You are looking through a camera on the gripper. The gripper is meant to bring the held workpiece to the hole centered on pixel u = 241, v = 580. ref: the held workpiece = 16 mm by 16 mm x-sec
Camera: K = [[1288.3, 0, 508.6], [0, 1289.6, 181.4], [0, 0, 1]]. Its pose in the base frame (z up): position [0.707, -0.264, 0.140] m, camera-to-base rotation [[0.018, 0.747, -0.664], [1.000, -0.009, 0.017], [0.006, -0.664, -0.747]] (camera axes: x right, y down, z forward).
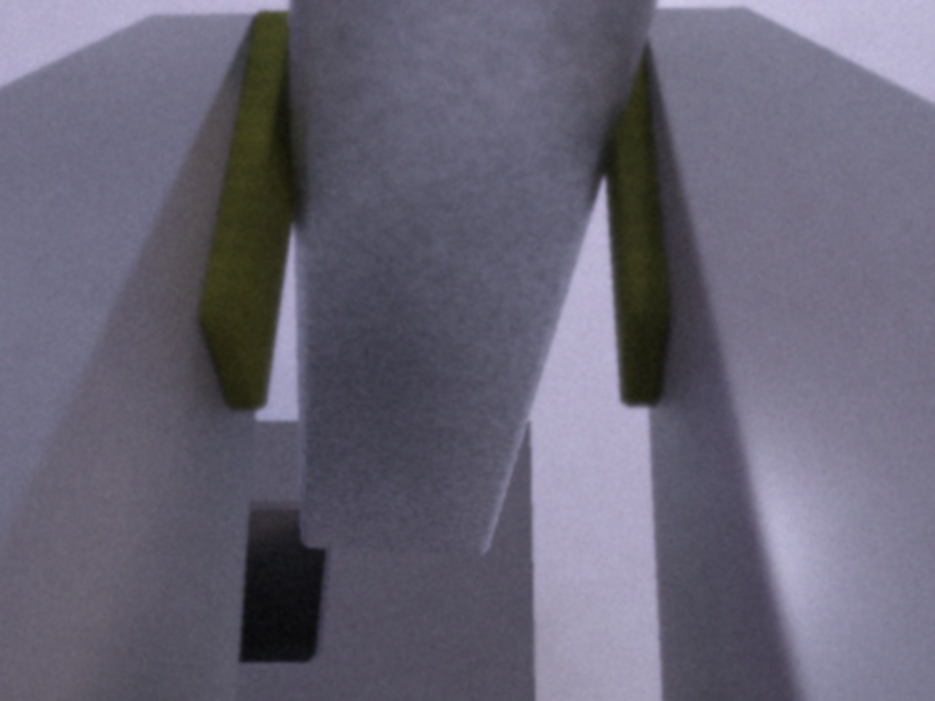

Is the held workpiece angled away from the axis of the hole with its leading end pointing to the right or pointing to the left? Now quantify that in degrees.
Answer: Left, 5 degrees
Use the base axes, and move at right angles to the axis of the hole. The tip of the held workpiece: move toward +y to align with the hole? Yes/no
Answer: No
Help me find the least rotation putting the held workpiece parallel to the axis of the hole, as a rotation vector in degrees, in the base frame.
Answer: [7, -6, 0]
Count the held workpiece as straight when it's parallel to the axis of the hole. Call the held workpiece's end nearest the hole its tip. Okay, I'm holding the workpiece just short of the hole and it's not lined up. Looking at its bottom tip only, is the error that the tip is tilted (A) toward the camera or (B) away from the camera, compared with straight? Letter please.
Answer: B
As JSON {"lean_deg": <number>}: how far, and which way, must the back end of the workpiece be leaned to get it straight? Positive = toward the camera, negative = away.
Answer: {"lean_deg": -7}
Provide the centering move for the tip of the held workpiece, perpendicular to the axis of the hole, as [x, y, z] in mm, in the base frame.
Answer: [0.0, -17.3, 0.0]
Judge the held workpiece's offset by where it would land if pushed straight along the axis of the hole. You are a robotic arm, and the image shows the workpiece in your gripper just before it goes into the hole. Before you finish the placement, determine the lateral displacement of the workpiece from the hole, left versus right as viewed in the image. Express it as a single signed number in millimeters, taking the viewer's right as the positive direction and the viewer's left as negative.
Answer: +16.6 mm
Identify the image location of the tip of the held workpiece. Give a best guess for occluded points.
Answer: (400, 462)
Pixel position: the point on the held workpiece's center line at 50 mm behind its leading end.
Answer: (448, 102)
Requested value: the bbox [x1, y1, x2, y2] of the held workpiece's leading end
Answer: [299, 375, 491, 556]
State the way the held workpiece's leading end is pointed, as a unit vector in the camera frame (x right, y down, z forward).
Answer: [-0.12, 0.58, 0.80]
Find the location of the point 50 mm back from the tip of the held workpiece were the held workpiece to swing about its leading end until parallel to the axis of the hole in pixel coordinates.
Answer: (352, 34)
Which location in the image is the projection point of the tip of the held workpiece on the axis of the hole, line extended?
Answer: (202, 465)
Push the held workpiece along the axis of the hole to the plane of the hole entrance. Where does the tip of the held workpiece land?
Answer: (413, 578)
